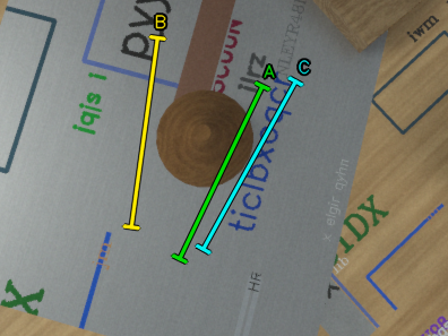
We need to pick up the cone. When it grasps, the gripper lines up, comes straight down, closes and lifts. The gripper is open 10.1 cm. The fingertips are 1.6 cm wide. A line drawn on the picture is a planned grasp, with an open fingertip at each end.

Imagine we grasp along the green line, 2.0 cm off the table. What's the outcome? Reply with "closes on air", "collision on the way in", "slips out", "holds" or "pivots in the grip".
slips out
